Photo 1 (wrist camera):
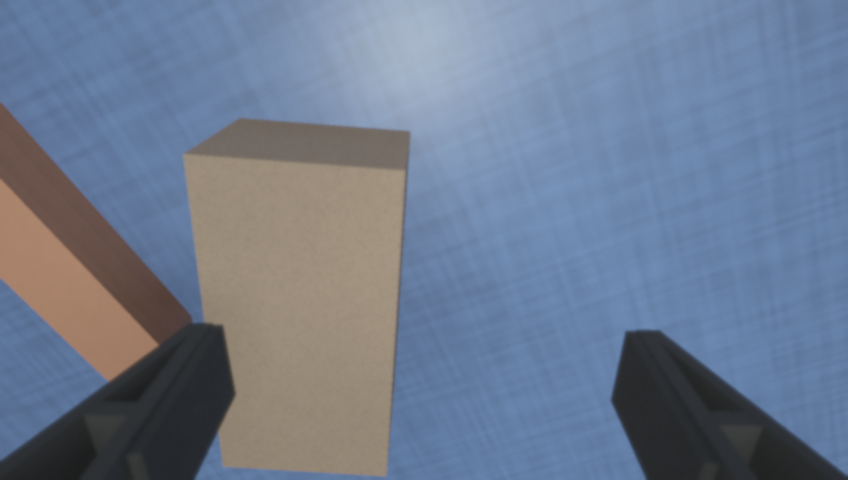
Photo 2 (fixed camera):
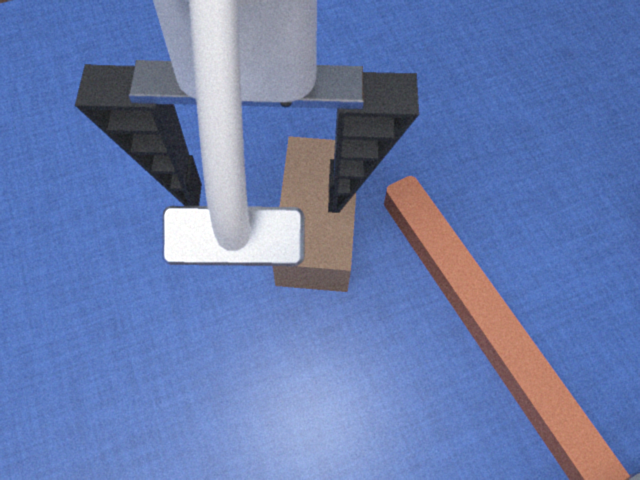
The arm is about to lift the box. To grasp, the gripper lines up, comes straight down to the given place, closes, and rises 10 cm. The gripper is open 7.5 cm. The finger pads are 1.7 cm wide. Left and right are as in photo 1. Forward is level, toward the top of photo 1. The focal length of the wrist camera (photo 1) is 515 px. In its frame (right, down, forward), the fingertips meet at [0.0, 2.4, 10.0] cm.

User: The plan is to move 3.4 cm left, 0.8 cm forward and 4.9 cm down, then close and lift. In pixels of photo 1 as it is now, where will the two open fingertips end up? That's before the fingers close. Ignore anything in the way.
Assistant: [165, 221] and [438, 225]

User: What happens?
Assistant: It's held firmly, and lifts cleanly.

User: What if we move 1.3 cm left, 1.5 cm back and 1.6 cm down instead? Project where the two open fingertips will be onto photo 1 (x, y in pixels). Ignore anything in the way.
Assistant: [210, 368] and [530, 373]

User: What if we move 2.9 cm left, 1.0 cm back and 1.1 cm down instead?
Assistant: [126, 365] and [462, 370]

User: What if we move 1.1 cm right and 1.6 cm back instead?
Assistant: [296, 421] and [658, 426]

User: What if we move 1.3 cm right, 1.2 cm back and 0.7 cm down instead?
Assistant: [308, 385] and [656, 391]

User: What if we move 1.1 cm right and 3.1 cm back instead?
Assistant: [302, 473] and [644, 478]

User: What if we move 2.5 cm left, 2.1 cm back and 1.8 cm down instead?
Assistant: [167, 381] and [475, 386]
